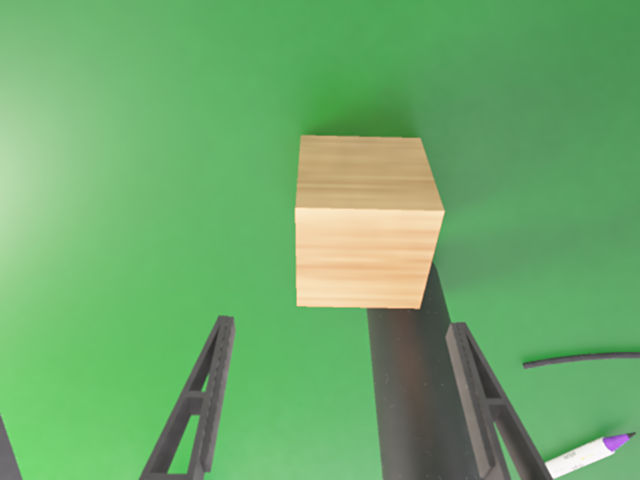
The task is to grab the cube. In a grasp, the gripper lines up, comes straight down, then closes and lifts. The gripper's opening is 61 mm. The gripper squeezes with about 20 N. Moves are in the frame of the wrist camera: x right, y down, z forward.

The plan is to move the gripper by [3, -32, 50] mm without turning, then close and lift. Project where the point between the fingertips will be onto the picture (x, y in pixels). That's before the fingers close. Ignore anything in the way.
[343, 221]

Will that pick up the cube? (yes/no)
yes

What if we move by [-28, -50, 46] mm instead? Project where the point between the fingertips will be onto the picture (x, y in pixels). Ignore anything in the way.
[265, 173]

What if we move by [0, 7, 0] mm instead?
[341, 351]
